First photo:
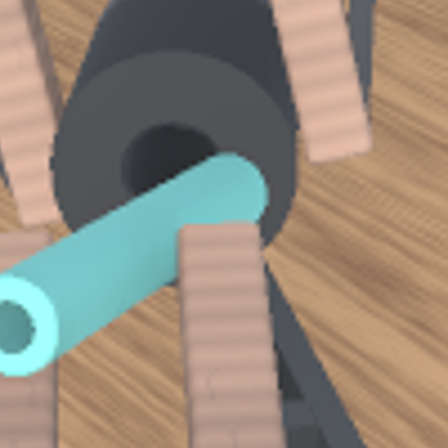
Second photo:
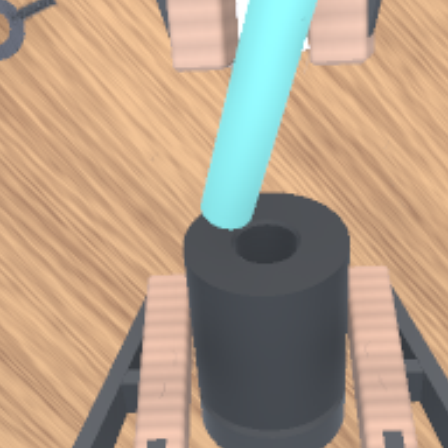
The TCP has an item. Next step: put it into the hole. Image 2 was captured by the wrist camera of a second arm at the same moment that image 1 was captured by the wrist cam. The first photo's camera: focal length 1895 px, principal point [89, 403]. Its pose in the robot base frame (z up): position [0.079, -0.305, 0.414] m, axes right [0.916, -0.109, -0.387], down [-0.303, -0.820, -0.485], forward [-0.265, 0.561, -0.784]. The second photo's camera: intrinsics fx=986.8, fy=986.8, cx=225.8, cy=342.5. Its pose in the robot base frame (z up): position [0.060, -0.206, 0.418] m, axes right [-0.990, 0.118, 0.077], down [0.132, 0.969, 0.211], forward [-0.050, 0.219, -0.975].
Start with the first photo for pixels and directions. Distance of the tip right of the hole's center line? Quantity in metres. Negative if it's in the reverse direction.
0.0054

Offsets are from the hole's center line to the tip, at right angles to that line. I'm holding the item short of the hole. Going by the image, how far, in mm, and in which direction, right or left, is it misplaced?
5.4 mm, right

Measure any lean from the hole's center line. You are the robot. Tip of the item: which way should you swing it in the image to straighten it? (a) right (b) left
b

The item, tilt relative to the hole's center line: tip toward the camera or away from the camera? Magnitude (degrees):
away, 6°
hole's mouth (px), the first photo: [173, 172]
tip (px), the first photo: [228, 193]
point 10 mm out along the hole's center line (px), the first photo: [165, 210]
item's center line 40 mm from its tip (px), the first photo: [52, 301]
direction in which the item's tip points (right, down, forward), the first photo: [0.38, -0.29, 0.88]
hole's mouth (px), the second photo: [266, 241]
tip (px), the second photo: [226, 208]
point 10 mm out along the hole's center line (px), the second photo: [263, 180]
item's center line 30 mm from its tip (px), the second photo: [274, 30]
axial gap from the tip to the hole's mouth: 0.0046 m
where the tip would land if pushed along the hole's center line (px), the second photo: [228, 235]
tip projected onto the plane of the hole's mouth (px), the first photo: [230, 176]

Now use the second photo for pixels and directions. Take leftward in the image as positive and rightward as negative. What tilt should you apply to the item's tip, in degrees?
-13°

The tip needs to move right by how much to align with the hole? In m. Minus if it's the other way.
0.0051

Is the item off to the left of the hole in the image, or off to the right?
It's off to the left.

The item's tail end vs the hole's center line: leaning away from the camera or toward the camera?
toward

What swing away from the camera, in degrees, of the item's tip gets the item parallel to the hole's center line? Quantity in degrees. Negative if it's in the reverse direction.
-13
